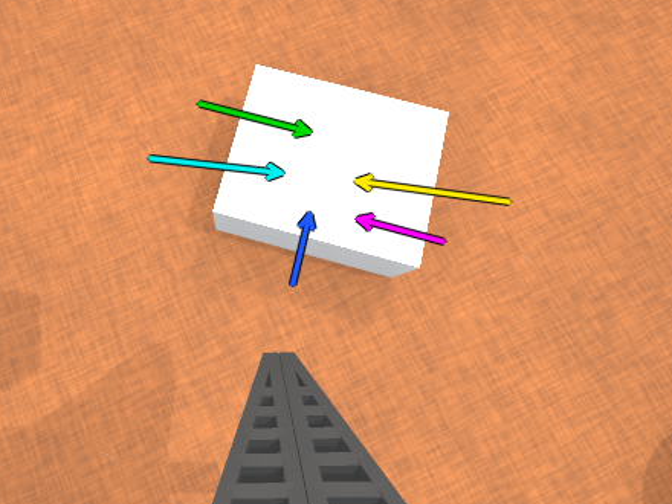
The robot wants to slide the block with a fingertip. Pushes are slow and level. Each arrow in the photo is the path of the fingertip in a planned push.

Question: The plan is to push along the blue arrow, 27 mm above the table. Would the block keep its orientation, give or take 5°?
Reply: Yes.
